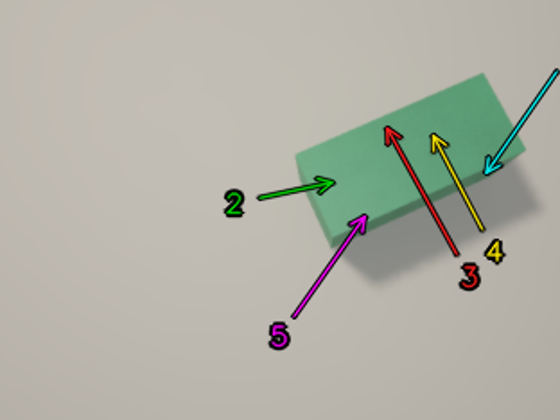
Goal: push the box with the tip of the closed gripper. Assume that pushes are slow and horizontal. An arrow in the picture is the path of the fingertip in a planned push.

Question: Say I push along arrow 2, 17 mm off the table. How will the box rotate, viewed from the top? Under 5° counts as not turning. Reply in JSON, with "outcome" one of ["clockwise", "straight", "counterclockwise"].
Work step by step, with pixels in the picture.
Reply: The push goes from (259, 198) to (332, 182).
In the picture, it goes mostly right.
The center of mass is at (401, 166).
The push's line passes through the center of mass.
Pushing right, through the center of mass, slides it with almost no turn.
Answer: {"outcome": "straight"}
